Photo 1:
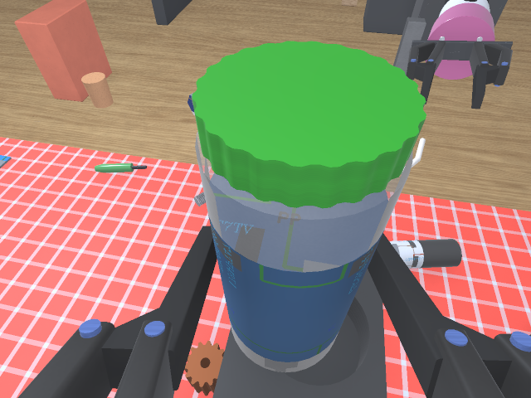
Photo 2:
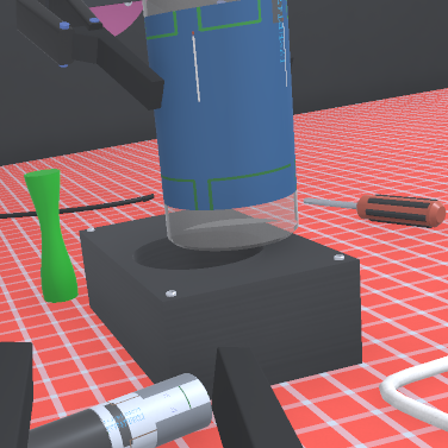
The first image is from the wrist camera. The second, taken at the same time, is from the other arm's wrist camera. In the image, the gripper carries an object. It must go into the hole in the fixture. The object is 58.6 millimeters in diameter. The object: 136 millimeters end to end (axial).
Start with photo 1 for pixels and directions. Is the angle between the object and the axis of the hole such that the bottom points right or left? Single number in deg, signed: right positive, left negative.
0
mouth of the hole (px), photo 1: (314, 324)
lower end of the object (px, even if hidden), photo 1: (283, 315)
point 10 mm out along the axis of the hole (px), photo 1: (316, 317)
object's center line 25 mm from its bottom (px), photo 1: (286, 294)
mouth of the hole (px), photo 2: (197, 249)
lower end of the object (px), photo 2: (232, 233)
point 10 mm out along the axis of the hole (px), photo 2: (195, 228)
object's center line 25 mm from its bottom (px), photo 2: (227, 180)
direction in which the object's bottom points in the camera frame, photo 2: [0.14, 0.94, 0.30]
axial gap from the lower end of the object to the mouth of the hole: 4 mm
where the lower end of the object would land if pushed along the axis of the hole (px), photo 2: (232, 242)
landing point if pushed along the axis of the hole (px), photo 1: (283, 318)
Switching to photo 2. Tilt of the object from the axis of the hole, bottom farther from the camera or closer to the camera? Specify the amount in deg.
0°
